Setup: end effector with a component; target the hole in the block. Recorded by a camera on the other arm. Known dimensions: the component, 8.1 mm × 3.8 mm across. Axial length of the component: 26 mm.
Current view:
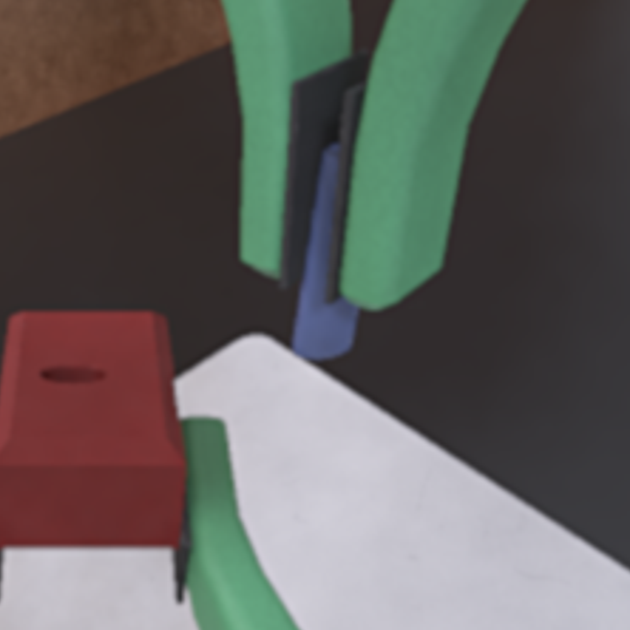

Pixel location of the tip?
x=320, y=352
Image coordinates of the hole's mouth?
x=73, y=373
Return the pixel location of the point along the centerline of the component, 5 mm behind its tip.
x=326, y=317
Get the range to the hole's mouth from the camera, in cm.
11.1 cm
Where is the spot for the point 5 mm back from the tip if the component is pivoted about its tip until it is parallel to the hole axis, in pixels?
x=327, y=318
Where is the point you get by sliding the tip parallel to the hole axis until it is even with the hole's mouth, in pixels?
x=317, y=367
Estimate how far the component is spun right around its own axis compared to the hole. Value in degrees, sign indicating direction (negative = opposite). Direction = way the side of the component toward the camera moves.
17
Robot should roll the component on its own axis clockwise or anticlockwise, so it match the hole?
clockwise
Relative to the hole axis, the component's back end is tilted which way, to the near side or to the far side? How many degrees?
far side, 1°
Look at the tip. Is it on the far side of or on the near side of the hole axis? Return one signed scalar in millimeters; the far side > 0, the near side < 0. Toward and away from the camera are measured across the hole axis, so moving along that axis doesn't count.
6.1
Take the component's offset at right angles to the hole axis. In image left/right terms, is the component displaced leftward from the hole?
No
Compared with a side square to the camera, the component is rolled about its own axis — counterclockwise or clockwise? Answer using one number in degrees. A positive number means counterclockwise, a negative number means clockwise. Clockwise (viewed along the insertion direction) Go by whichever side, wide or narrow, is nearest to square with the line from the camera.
35
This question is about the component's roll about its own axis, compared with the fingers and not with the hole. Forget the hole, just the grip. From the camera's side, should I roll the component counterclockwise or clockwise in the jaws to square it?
counterclockwise
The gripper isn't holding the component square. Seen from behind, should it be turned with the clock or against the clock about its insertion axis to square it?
It should be turned against the clock.
